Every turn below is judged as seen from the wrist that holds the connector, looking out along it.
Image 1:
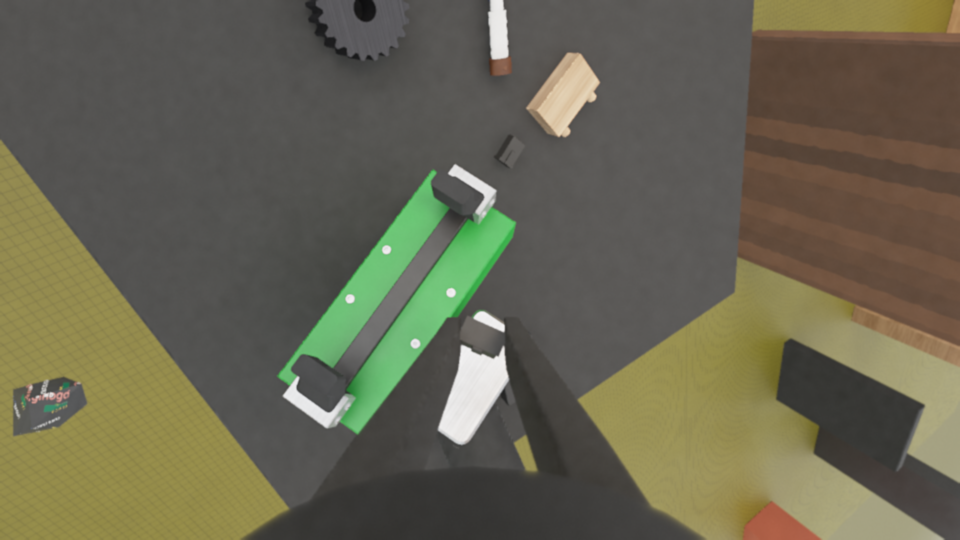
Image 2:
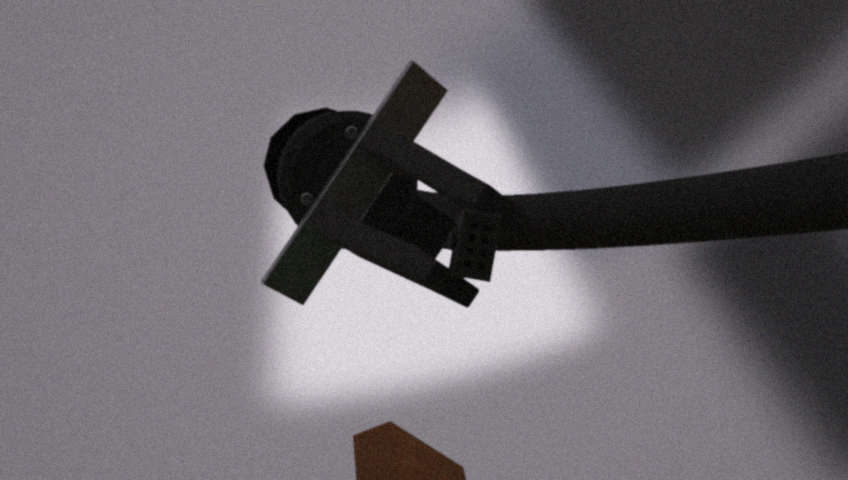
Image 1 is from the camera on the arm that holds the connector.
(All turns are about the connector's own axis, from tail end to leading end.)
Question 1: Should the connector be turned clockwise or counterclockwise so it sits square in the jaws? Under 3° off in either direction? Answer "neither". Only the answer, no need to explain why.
Counterclockwise
